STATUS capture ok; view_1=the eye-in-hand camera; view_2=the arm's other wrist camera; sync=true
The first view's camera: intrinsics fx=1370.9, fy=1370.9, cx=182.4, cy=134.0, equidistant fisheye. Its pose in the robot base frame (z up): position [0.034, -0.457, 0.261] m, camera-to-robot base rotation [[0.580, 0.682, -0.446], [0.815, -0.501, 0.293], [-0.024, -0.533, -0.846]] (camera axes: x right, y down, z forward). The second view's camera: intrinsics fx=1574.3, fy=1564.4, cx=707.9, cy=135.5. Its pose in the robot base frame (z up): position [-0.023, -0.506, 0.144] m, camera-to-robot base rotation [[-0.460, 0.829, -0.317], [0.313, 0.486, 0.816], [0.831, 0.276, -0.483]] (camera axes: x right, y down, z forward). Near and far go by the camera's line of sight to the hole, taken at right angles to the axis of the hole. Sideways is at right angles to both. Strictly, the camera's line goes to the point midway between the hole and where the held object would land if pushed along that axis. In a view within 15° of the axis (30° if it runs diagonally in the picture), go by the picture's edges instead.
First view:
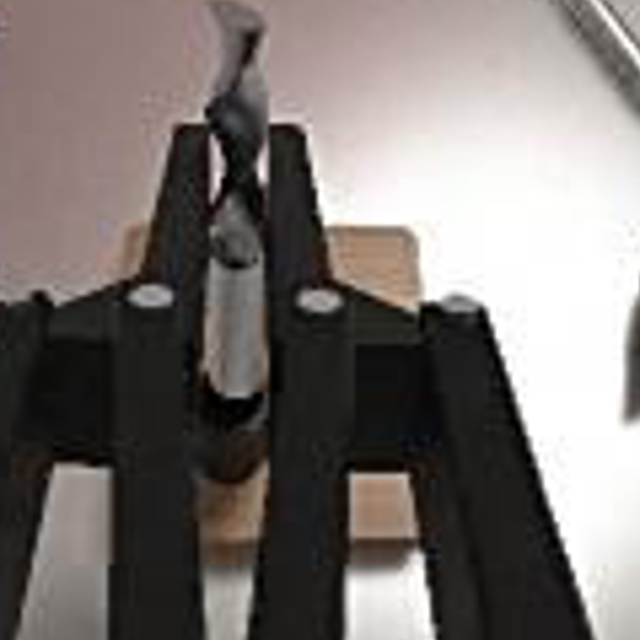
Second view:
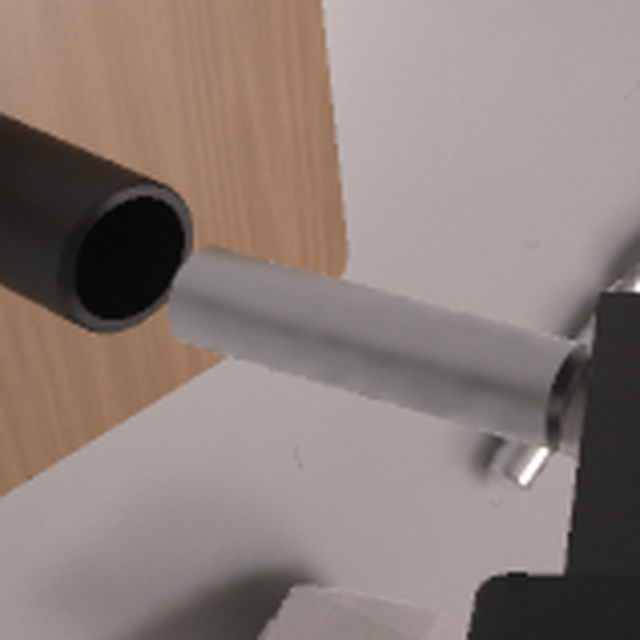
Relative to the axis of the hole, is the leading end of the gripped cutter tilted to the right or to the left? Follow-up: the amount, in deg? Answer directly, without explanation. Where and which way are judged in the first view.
right, 1°
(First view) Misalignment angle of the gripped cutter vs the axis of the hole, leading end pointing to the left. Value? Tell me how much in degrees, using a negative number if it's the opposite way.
-1
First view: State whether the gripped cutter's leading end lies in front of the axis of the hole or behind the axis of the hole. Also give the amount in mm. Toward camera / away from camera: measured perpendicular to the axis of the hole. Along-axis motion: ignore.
behind, 1 mm
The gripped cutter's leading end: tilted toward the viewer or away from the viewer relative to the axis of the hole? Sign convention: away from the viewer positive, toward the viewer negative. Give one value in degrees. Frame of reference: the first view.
-11
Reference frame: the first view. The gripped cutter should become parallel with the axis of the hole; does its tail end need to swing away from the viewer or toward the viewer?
toward
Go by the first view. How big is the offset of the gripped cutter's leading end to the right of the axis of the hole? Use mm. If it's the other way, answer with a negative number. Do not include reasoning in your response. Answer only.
1
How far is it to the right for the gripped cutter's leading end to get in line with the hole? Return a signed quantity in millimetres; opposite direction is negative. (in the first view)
-1
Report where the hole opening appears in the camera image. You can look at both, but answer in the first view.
(230, 398)
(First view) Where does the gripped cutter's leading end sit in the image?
(236, 379)
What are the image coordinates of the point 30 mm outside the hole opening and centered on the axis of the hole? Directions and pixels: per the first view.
(231, 327)
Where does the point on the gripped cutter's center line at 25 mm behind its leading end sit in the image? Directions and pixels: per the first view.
(236, 291)
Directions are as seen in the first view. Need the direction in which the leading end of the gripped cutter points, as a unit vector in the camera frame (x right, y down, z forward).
[0.03, 0.68, 0.73]
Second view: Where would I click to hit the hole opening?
(131, 258)
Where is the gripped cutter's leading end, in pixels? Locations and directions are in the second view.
(194, 292)
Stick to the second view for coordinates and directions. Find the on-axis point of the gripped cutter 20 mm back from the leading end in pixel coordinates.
(393, 348)
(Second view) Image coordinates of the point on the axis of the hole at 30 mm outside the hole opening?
(383, 378)
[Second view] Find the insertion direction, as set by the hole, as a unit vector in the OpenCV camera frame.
[-0.83, -0.28, 0.48]
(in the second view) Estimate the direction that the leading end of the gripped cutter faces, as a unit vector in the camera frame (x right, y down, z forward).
[-0.92, -0.19, 0.34]
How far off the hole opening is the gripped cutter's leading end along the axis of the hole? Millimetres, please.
7 mm
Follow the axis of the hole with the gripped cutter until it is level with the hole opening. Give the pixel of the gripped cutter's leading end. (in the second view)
(137, 265)
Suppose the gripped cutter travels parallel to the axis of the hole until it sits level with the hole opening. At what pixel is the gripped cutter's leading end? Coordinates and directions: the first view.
(236, 395)
